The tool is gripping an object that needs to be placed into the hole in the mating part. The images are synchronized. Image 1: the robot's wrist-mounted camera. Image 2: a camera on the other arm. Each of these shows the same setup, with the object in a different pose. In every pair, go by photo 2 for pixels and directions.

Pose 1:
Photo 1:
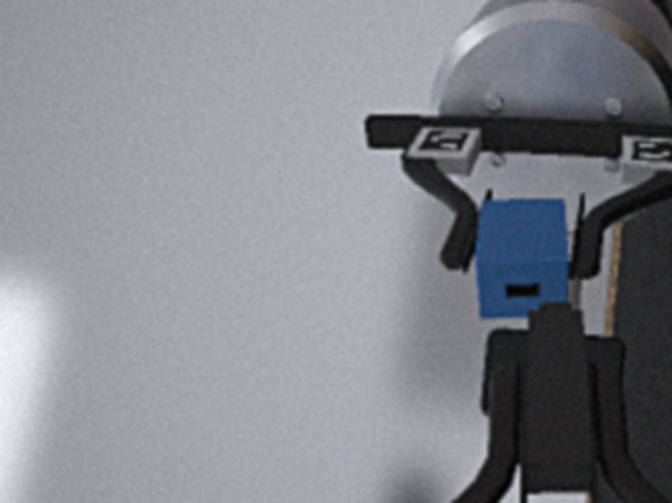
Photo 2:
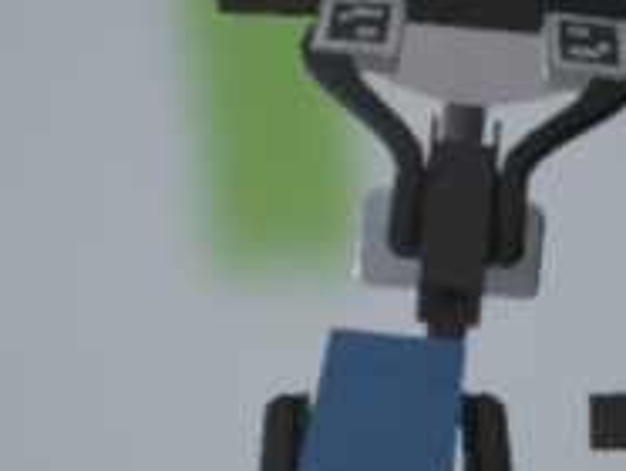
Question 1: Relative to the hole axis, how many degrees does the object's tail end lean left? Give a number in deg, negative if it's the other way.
+1

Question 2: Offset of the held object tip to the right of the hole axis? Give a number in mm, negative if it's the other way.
+6.5

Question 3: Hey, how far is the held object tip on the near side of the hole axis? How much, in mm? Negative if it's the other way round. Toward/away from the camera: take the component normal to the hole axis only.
-1.3

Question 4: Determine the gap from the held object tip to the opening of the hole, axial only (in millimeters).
7.4 mm

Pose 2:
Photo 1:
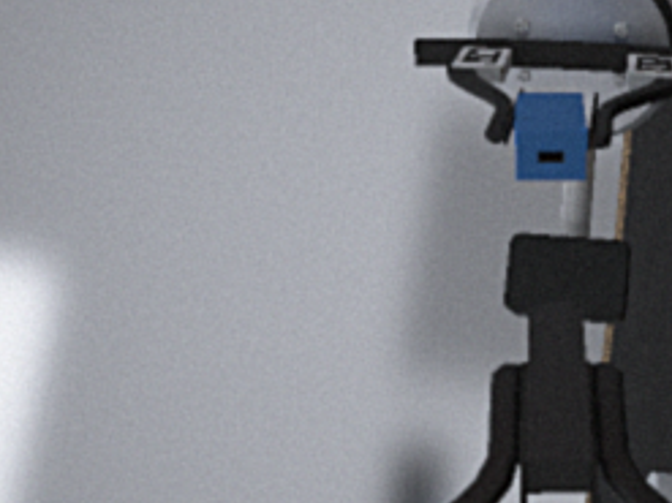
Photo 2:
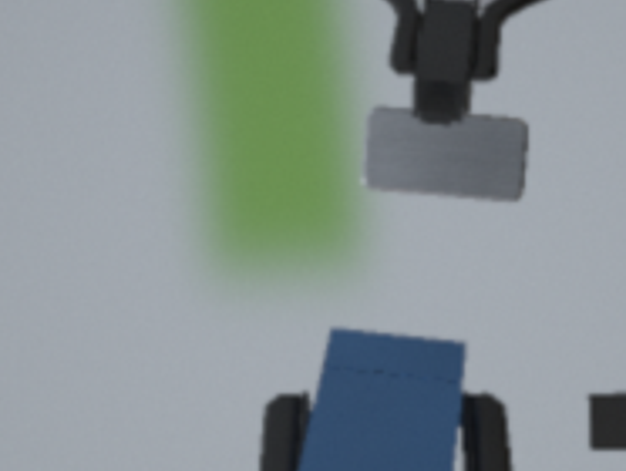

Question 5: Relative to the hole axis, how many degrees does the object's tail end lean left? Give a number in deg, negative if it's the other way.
0

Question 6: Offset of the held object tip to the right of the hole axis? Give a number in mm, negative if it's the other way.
0.0

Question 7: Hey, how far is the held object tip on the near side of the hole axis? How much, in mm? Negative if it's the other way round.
0.0

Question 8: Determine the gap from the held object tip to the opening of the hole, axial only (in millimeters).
59.1 mm

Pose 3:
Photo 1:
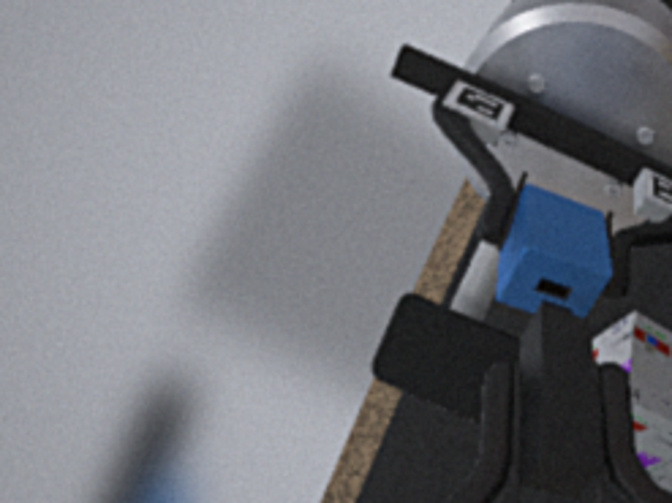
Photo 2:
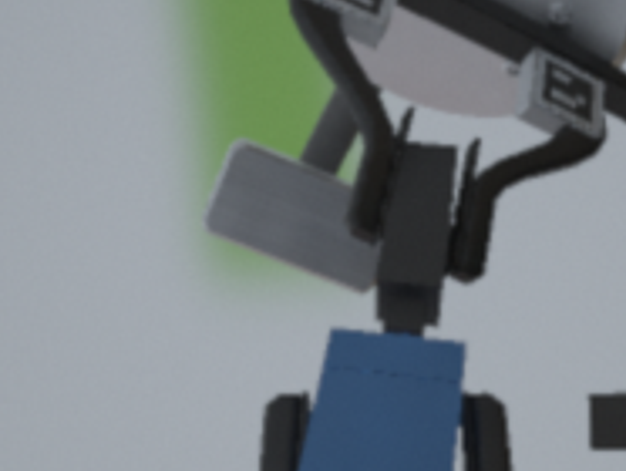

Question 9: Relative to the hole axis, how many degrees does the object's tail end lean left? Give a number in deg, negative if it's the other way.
0

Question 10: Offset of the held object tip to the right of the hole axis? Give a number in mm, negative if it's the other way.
0.0

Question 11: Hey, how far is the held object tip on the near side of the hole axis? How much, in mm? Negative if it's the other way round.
0.0

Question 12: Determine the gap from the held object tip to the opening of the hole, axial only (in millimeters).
5.9 mm

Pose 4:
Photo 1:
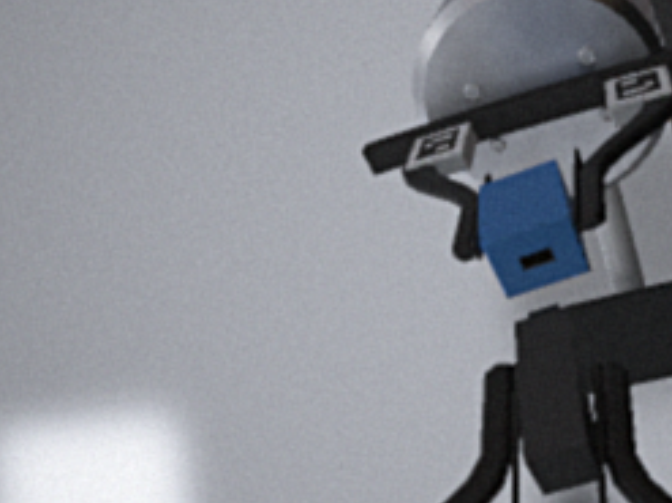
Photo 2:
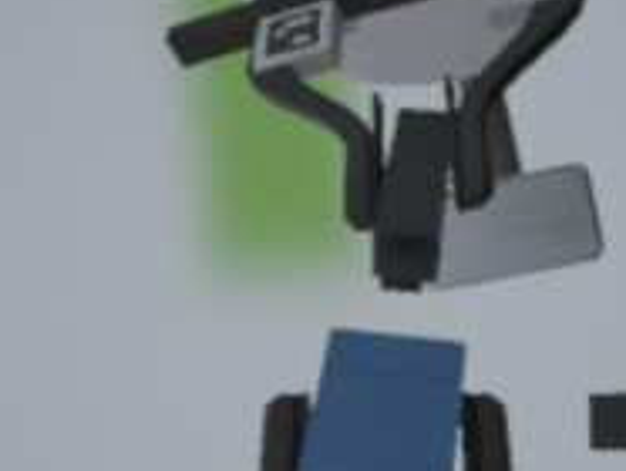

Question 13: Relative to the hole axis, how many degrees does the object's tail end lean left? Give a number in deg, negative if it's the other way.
0

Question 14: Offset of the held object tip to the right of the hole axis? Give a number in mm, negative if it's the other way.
-1.4

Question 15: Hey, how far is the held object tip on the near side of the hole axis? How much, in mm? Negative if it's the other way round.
+4.9

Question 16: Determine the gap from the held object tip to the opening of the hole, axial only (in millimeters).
11.2 mm

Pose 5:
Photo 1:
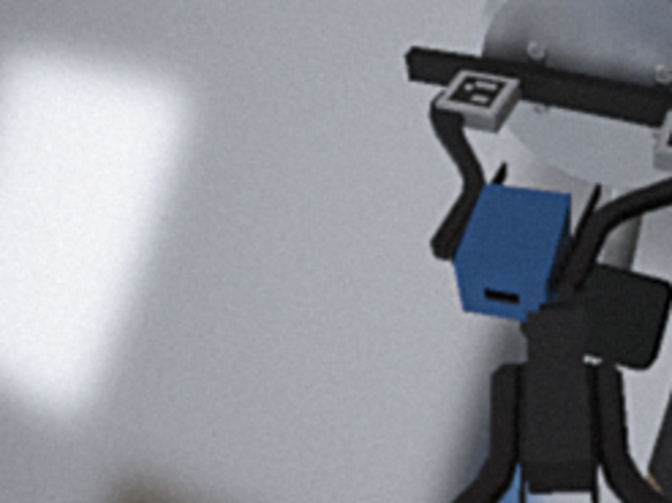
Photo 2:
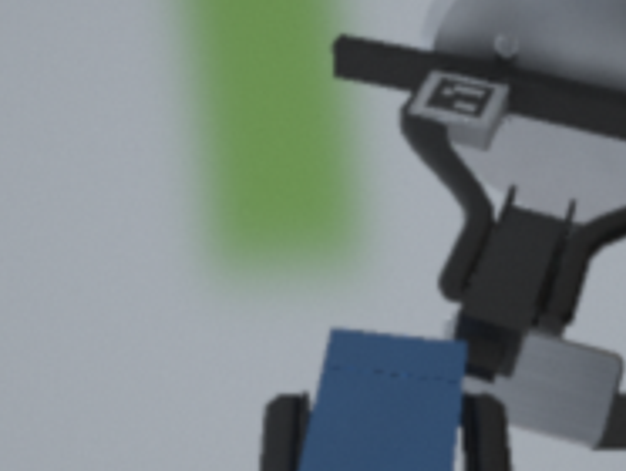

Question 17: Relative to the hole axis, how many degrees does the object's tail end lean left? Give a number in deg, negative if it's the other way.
-13

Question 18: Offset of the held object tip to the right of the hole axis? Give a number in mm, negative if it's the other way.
+11.1

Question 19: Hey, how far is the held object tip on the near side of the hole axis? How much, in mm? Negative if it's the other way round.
-0.6

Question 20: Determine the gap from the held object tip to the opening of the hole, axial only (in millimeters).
1.1 mm
